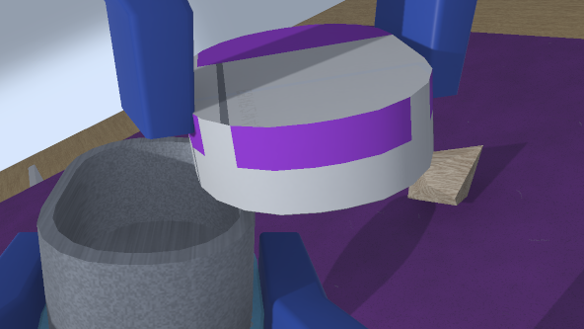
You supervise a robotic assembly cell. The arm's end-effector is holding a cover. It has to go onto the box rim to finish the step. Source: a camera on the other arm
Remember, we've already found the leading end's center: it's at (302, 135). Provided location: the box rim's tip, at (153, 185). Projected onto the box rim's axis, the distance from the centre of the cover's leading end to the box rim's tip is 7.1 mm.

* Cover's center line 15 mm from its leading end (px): (294, 68)
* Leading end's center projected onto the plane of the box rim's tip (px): (300, 165)
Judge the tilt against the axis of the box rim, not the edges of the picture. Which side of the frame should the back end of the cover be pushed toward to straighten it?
Right
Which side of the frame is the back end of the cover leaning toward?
Left
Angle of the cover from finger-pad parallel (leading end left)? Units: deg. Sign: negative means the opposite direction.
-10
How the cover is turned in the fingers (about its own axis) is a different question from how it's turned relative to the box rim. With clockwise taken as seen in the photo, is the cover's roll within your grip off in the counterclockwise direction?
No
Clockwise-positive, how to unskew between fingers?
-22°
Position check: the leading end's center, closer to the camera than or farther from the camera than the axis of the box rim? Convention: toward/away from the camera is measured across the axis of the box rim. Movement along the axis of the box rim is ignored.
Farther
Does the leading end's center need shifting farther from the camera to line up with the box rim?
No
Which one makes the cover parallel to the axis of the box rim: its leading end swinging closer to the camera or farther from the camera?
Closer
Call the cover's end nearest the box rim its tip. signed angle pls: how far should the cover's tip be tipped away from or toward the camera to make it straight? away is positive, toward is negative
-4°
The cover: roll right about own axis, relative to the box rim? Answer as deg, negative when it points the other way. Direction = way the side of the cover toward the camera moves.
+1
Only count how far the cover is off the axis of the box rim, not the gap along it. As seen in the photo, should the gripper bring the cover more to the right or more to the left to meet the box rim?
It should bring it more to the left.
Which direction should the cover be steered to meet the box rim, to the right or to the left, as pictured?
It should be steered to the left.
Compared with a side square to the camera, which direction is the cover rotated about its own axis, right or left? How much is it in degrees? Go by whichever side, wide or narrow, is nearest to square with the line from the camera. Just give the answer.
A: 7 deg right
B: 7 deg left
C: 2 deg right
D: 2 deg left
A
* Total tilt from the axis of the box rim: 10 deg
